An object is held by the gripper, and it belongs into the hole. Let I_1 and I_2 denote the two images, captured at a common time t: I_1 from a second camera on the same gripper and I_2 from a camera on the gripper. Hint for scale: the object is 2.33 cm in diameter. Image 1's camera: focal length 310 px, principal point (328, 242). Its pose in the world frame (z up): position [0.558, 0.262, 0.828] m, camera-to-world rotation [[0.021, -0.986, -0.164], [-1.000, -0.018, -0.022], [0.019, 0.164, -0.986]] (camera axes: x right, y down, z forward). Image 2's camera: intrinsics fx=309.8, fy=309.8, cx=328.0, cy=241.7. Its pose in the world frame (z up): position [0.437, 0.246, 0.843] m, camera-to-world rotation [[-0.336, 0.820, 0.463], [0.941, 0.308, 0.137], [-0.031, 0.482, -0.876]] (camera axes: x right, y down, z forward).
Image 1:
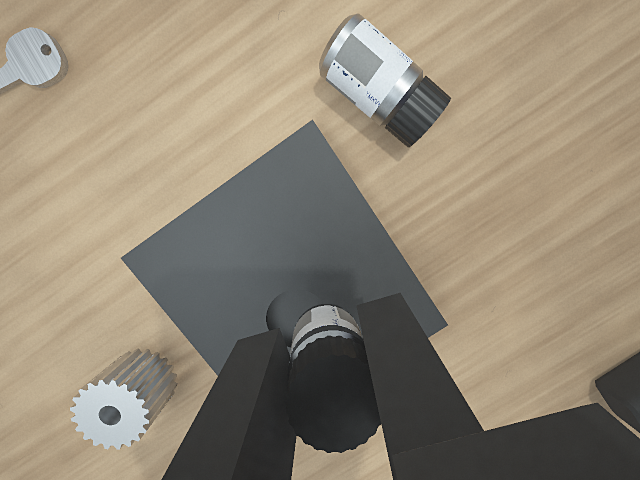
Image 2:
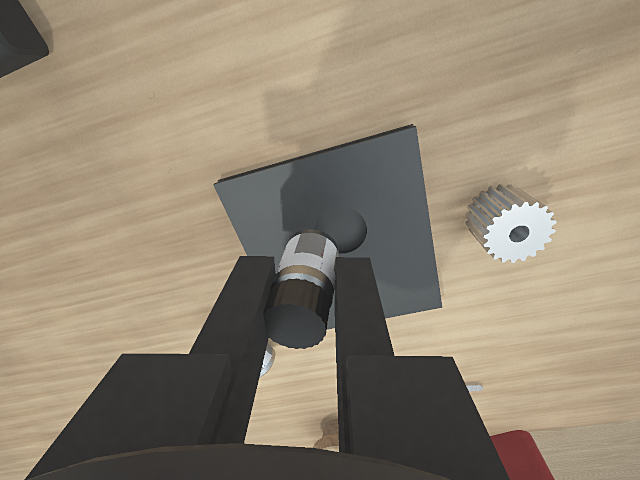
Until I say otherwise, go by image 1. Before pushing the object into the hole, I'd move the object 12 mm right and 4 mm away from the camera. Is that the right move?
No. That move goes the wrong way. Tilt the object's tail end 7° away from the camera, pivoting on its leading end. Shift the object 12 mm left and 4 mm away from the camera. Then slide it straight in.

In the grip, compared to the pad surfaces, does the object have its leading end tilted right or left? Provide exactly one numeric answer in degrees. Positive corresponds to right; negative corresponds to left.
-6
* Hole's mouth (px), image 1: (297, 319)
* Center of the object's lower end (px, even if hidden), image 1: (325, 334)
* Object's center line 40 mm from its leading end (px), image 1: (335, 392)
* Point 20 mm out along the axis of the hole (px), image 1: (292, 341)
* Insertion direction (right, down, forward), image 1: [-0.02, -0.16, 0.99]
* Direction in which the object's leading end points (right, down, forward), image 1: [-0.06, -0.05, 1.00]
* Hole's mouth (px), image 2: (340, 231)
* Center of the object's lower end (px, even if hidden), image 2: (313, 248)
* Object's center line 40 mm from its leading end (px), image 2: (295, 316)
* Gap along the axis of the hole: 20 mm
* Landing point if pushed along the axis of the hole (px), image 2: (316, 229)
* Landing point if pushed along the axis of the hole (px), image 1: (325, 312)

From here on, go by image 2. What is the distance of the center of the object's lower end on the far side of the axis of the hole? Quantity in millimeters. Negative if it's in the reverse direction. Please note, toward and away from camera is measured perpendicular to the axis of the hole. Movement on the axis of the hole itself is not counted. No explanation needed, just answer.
0

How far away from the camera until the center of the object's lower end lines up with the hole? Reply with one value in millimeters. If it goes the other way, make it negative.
0
